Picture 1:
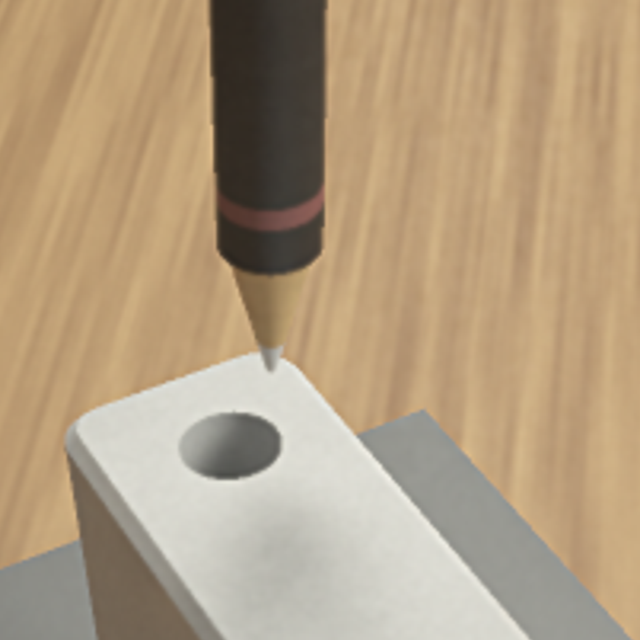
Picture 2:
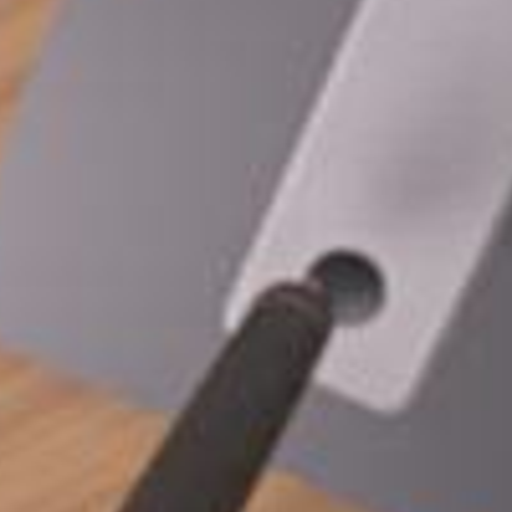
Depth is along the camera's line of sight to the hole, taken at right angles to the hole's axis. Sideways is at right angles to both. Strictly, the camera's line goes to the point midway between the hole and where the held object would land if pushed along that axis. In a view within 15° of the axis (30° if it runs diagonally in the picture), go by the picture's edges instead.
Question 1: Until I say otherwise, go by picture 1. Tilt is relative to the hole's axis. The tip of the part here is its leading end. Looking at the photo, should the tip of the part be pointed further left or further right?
It should be pointed further right.

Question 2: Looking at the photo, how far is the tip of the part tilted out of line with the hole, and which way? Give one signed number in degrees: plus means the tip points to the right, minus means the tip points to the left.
-3°

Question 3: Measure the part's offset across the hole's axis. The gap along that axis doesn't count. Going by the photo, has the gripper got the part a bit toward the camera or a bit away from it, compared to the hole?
A bit toward the camera, 1 mm.

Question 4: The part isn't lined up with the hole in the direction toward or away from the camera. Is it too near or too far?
Too near

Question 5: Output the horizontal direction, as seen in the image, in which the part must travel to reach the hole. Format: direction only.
left

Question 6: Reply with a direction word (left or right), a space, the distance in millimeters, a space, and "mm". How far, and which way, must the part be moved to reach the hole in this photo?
left 4 mm

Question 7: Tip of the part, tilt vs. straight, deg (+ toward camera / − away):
-2°

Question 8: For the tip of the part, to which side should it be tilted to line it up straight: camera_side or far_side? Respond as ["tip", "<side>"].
["tip", "camera_side"]

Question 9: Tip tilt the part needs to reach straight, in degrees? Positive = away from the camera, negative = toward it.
-2°
